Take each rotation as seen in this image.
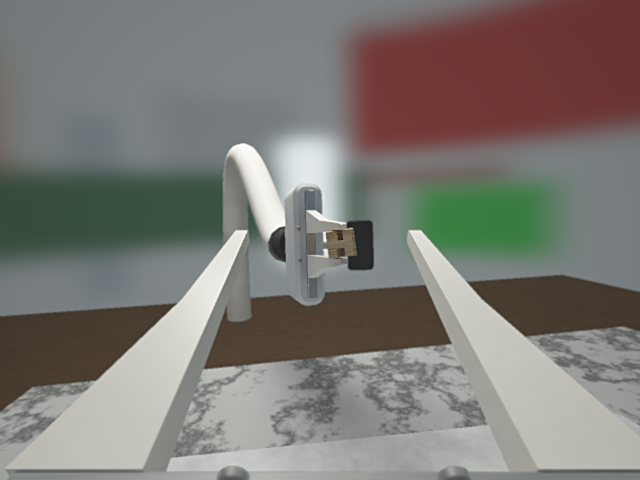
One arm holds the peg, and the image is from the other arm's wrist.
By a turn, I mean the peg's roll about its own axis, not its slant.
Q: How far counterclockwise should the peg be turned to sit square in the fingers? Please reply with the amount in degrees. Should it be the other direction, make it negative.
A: -5.9
